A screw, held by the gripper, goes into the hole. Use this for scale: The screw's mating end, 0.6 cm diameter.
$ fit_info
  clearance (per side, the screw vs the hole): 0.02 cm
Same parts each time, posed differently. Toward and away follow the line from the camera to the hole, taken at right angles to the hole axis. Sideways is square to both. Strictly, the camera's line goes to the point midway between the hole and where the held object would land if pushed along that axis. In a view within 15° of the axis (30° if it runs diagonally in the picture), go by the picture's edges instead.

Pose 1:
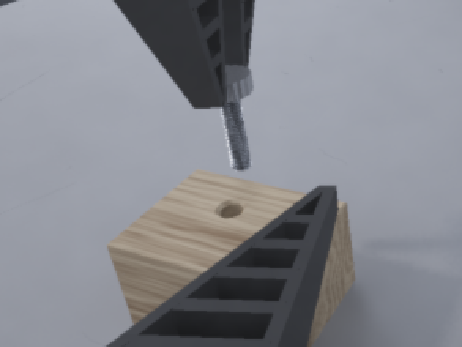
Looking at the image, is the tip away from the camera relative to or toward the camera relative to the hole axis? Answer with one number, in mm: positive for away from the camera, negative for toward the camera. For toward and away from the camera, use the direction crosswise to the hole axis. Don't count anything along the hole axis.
16.7
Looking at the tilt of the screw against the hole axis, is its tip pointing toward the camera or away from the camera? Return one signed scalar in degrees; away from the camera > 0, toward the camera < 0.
-2

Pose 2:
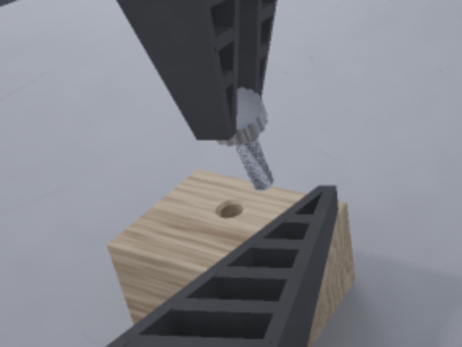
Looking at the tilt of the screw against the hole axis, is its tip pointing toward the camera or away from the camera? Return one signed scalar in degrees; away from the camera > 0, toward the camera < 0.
18

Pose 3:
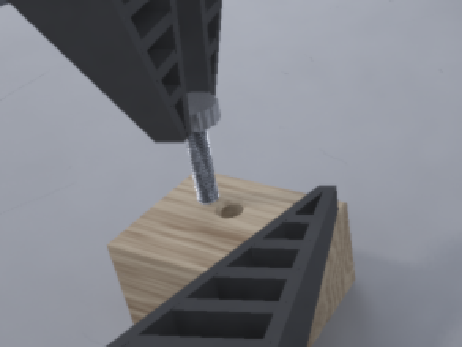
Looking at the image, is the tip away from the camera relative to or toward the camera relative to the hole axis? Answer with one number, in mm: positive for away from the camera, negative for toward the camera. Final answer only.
6.8
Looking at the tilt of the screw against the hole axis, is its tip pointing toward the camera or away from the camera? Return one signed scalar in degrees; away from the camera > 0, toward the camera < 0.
-2
